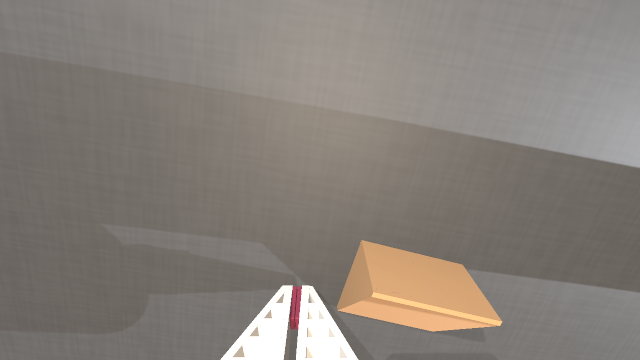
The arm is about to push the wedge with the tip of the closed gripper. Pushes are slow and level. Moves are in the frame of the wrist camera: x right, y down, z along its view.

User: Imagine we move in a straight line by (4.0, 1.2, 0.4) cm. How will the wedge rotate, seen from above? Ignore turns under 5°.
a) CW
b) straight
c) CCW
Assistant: c
